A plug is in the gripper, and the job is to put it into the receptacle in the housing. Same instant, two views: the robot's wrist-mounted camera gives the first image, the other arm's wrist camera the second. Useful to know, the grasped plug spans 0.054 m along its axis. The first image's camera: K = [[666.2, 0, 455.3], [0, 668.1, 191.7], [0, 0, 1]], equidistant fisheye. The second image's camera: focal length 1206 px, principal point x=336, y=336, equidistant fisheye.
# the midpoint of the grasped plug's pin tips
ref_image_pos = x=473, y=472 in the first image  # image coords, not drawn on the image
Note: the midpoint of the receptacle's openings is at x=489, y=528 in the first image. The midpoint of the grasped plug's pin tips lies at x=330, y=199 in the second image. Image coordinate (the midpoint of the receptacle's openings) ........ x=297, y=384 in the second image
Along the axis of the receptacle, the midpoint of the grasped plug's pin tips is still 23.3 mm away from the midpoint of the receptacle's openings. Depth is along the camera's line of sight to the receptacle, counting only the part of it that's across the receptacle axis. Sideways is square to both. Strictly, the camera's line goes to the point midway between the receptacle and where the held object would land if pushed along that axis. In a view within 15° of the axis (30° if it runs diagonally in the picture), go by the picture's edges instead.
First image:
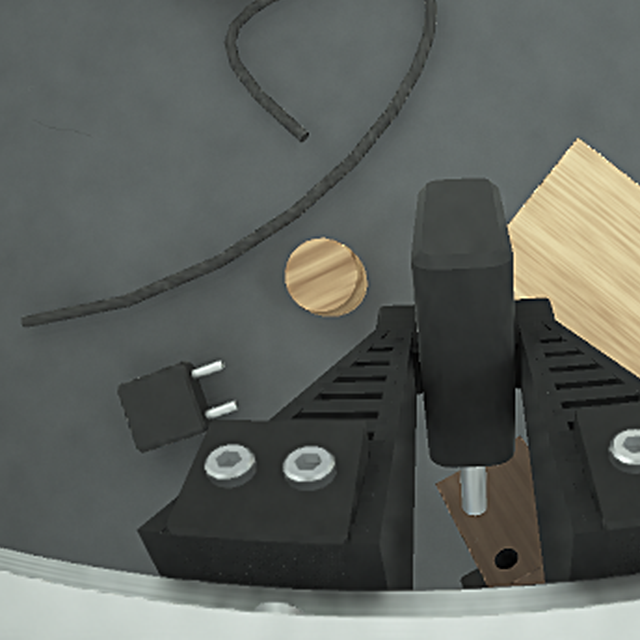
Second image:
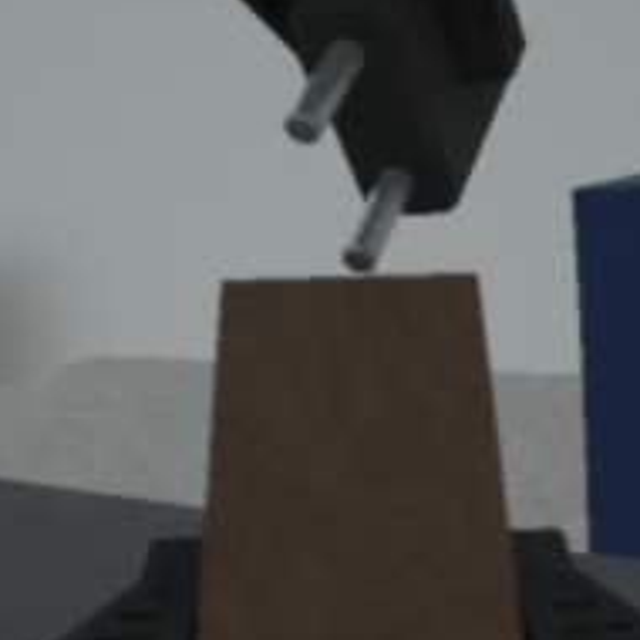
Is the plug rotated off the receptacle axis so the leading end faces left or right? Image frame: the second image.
left

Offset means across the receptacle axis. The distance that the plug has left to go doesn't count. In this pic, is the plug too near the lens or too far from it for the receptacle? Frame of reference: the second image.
Too near

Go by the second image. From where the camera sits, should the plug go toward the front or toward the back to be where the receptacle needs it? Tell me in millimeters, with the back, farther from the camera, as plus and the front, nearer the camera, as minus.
+4 mm

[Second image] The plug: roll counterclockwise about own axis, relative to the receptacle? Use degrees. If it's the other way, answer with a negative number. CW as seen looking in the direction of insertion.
-19

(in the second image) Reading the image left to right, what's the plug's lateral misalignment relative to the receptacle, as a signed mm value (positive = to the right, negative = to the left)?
+3 mm
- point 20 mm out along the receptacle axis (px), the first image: x=455, y=477
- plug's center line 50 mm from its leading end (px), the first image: x=460, y=232
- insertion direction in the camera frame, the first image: [0.37, 0.82, 0.43]
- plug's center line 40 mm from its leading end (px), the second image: x=428, y=16
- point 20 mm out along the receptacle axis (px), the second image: x=299, y=247
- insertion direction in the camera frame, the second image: [0.01, 0.75, -0.67]
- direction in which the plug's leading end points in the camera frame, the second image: [-0.33, 0.70, -0.63]
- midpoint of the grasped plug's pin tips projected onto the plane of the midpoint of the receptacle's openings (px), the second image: x=332, y=356
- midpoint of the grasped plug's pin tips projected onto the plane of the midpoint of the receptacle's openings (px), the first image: x=511, y=533
